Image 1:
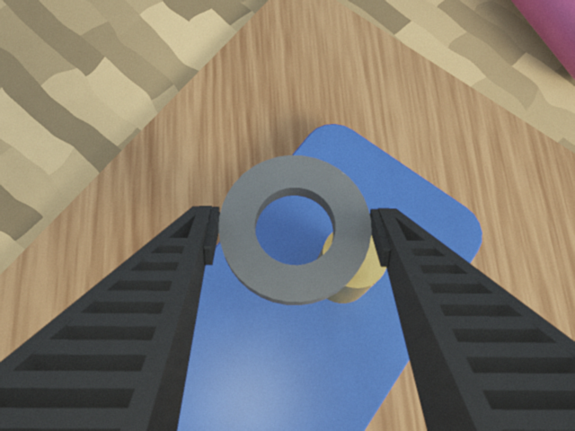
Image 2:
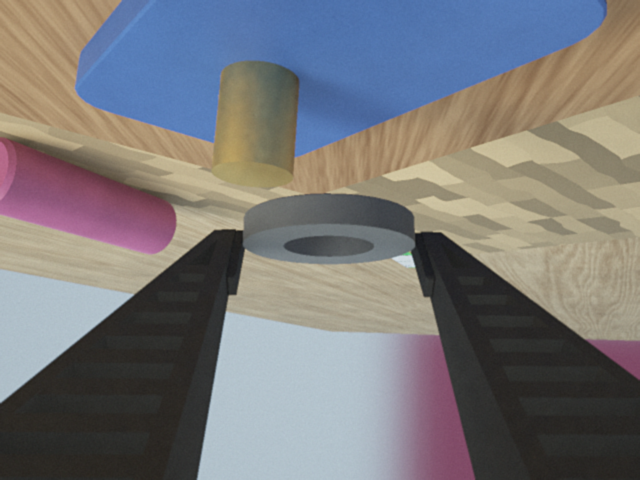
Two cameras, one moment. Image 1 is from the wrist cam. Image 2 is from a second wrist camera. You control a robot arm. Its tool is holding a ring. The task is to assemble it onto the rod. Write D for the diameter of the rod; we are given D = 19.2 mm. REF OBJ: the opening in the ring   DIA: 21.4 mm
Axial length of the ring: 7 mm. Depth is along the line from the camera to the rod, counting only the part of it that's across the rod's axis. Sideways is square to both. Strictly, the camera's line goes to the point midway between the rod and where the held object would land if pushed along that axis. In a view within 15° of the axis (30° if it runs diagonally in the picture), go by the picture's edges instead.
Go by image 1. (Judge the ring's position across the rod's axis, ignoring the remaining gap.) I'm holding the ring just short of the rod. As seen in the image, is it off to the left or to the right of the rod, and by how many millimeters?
To the left, 18.4 mm
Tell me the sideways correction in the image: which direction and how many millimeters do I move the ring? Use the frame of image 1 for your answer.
Right, 18.4 mm
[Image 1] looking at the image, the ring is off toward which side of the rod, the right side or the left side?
the left side
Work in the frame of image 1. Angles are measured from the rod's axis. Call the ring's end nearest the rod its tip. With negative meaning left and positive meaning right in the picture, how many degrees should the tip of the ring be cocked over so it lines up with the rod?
-2°
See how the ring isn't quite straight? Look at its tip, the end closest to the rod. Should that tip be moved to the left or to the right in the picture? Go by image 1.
Left
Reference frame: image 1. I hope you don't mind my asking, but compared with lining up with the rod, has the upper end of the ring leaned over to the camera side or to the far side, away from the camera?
Camera side
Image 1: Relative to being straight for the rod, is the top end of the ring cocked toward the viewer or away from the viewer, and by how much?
Toward the viewer, 3°
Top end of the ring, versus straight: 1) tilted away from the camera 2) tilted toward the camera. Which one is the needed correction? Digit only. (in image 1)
1
